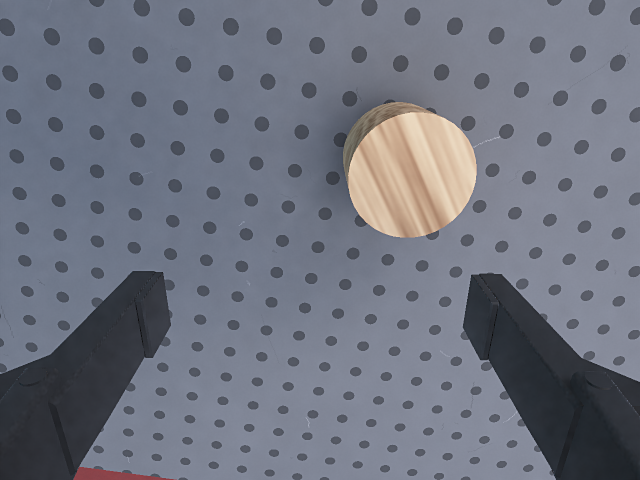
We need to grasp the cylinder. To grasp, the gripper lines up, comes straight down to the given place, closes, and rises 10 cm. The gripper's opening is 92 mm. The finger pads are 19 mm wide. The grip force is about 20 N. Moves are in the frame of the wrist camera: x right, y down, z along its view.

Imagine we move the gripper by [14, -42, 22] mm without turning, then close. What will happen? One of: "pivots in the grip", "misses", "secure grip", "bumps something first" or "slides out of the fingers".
secure grip

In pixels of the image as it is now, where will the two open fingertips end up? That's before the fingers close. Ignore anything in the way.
[227, 174] and [482, 176]

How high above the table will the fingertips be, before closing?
23 mm

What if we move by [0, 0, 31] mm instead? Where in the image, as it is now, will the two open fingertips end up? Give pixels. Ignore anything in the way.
[196, 287] and [438, 289]
